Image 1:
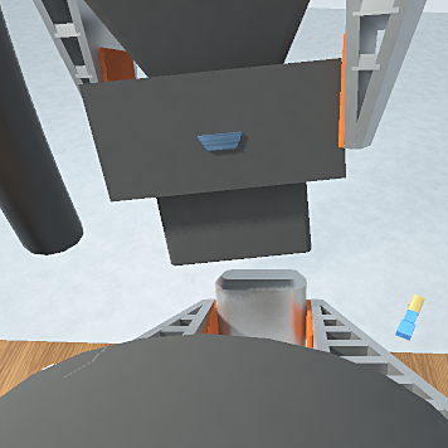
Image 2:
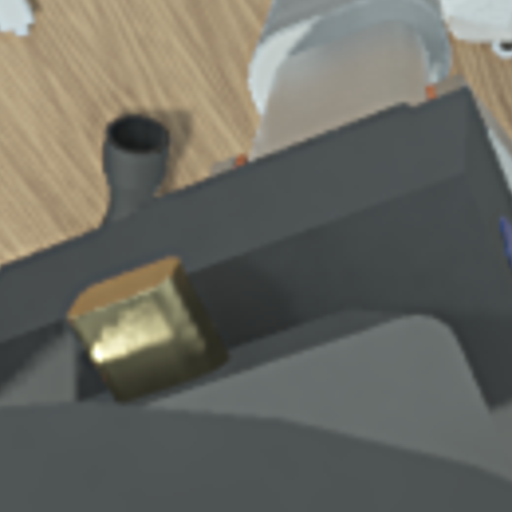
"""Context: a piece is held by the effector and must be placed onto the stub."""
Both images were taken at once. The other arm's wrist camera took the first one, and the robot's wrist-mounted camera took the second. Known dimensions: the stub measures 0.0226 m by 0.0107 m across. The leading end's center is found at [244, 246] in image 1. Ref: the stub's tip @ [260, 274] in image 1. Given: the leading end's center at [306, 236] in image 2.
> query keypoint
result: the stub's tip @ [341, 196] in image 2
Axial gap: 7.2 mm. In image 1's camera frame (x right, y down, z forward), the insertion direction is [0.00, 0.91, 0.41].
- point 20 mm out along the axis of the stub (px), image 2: [337, 271]
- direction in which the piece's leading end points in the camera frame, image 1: [0.09, 0.91, 0.41]
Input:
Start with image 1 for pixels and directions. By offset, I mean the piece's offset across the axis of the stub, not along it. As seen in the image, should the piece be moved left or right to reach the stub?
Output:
Right
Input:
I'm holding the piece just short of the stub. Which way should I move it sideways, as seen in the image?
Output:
Right.
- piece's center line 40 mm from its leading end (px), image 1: [215, 53]
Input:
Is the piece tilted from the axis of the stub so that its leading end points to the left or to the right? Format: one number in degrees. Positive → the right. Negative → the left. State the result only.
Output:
5.3
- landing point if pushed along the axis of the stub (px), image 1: [245, 274]
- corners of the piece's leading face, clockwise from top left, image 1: [186, 241], [305, 229], [312, 252], [170, 266]
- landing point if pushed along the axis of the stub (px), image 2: [310, 211]
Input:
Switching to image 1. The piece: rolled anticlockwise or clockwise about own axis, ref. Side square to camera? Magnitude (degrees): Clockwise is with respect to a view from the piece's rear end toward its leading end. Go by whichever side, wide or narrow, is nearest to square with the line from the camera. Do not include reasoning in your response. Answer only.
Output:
clockwise, 6.0°
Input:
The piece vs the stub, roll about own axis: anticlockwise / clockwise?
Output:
anticlockwise
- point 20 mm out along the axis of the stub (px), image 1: [258, 191]
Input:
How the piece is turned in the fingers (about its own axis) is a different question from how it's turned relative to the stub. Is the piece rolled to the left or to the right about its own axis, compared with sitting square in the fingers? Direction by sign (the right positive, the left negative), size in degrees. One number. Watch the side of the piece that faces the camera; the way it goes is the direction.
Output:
23.9
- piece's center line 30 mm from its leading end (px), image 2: [258, 385]
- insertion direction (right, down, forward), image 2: [0.01, -0.42, 0.91]
